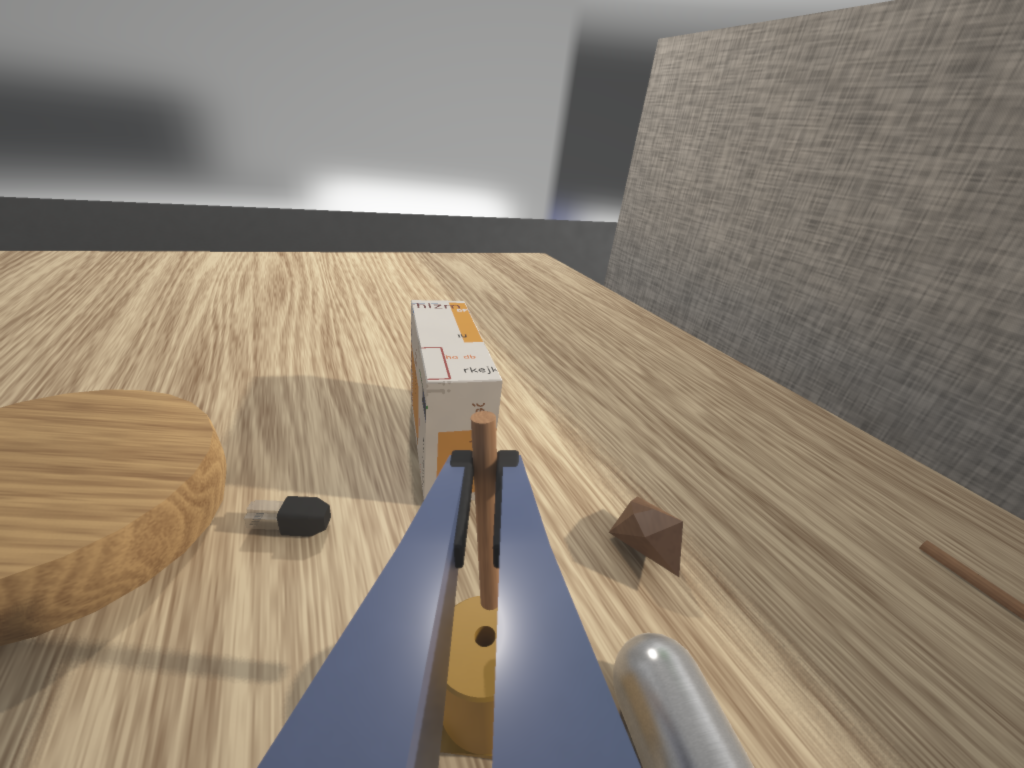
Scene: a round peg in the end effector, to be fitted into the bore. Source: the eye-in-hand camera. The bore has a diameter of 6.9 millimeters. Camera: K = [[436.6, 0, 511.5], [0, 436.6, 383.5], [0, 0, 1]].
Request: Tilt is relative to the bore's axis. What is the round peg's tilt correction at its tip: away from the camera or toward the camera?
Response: The tip needs 4.4° away from the camera.
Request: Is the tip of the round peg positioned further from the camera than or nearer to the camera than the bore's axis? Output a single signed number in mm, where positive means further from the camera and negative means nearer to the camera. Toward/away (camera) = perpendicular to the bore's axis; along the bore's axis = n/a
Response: 2.8
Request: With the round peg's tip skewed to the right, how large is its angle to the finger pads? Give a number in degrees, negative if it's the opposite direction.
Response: 0.4
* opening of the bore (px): [485, 636]
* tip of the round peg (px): [490, 601]
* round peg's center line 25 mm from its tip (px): [488, 540]
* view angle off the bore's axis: 30.7 deg
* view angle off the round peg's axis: 38.6 deg
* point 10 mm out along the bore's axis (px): [484, 617]
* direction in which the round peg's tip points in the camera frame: [0.01, 0.91, 0.42]
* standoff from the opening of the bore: 13.4 mm
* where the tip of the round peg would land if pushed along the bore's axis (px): [491, 627]
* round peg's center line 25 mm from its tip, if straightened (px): [488, 545]
